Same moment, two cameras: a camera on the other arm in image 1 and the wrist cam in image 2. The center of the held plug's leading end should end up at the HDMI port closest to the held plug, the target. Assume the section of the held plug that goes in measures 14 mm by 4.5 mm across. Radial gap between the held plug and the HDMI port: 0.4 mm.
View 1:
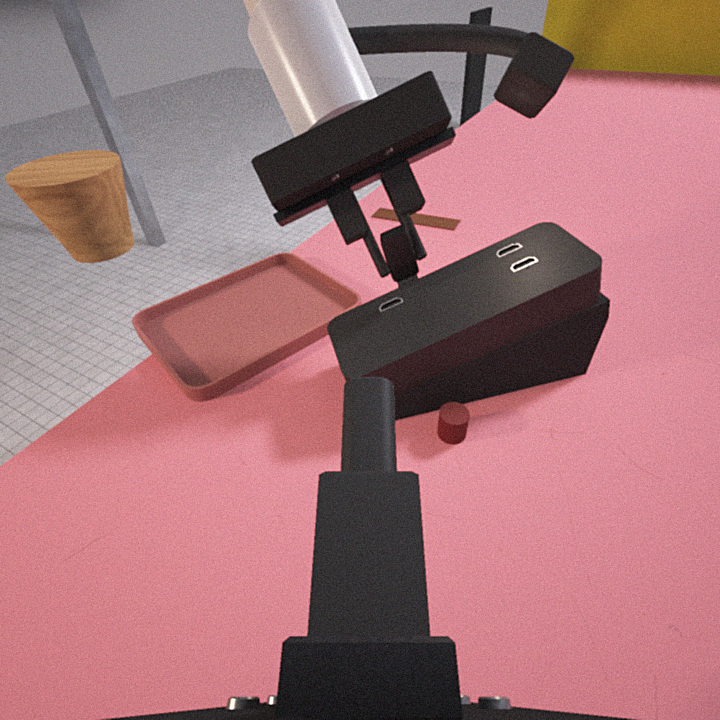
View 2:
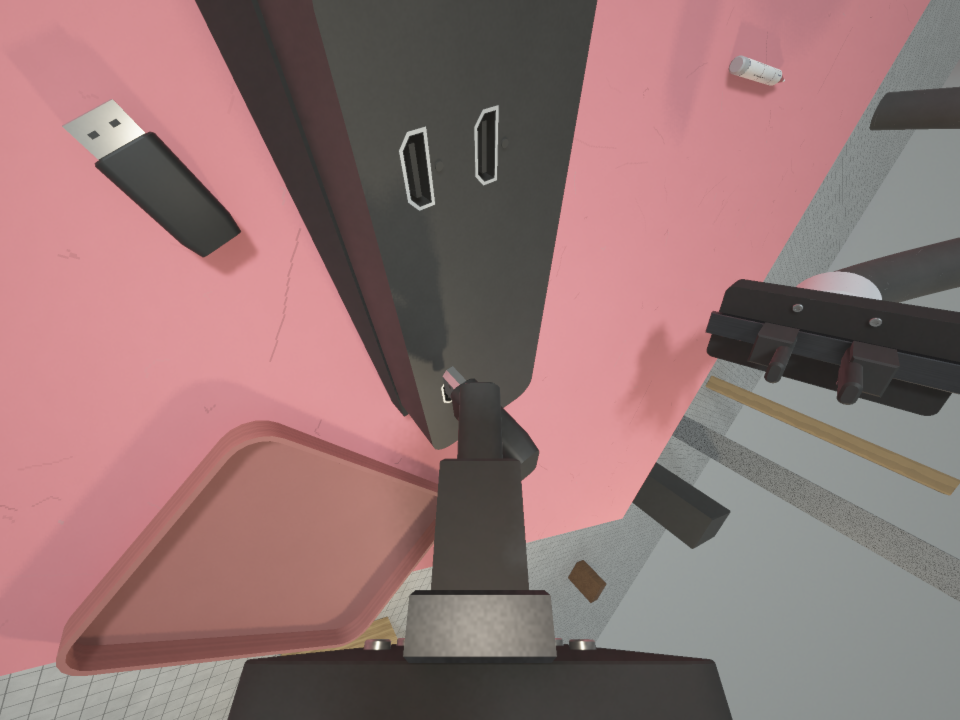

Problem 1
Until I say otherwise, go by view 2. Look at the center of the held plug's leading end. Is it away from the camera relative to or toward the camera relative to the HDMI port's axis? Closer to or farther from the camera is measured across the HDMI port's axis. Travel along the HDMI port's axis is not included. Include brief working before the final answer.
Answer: View 2: tip at [448, 381], HDMI port at [449, 390]
View 1: tip at [408, 285], HDMI port at [390, 303]
Let g be the gap along the axis, d the offset away from view 2's camera, and s the offset to the right in view 2
s ≈ 2.3 mm
In view 2 it looks -2.8 mm out along the axis: 0.87 g + 0.49 d = -2.8
In view 1 it looks 15.5 mm across the axis (right is positive): -0.92 d + 0.38 s = 15.5
Solving: g = 5.7 mm, d = -15.9 mm
Final answer: Toward
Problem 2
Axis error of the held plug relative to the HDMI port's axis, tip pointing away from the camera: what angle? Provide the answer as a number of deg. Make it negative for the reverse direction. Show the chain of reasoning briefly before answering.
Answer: If it were straight, the held plug would be seen about 59° from end-on
It's seen about 58° from end-on
Its tail end leans 59 - 58 = 1° toward the camera, so its tip points away from the camera
Final answer: 1
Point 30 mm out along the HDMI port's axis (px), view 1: [376, 268]
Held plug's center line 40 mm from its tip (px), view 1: [393, 233]
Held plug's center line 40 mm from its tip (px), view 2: [524, 465]
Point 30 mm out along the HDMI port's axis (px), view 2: [497, 445]
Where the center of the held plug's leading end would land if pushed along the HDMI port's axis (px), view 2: [440, 371]
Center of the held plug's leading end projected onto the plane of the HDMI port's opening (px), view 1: [410, 291]
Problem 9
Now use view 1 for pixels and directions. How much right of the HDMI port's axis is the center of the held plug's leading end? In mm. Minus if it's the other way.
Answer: 15.4
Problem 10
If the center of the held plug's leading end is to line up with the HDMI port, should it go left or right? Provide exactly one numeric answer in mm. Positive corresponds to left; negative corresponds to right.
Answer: 15.4
